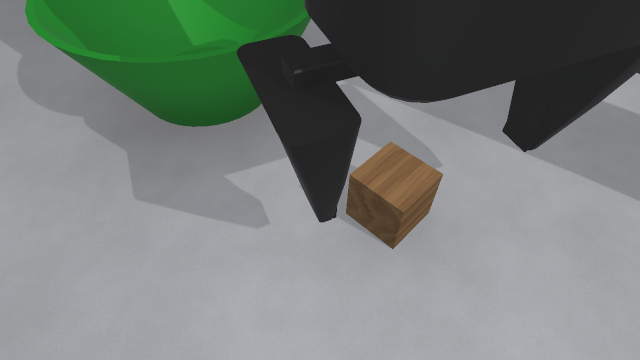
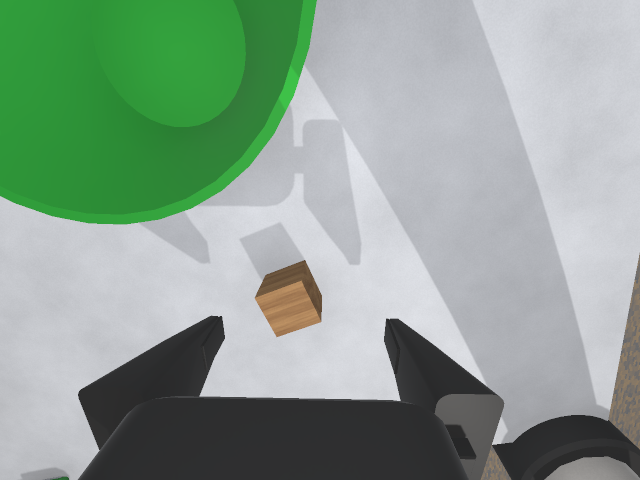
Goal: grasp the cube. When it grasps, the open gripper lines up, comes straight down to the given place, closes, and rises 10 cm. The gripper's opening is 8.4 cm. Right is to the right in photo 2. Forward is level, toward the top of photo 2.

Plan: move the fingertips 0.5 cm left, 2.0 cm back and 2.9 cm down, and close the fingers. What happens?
It slips out as the fingers close.

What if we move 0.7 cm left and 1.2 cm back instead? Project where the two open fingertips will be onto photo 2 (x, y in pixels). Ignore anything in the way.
(213, 345) and (370, 347)

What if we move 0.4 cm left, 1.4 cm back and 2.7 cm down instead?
(236, 317) and (367, 319)

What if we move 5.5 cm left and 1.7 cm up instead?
(92, 349) and (272, 352)

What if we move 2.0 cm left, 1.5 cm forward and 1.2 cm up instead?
(167, 316) and (349, 318)
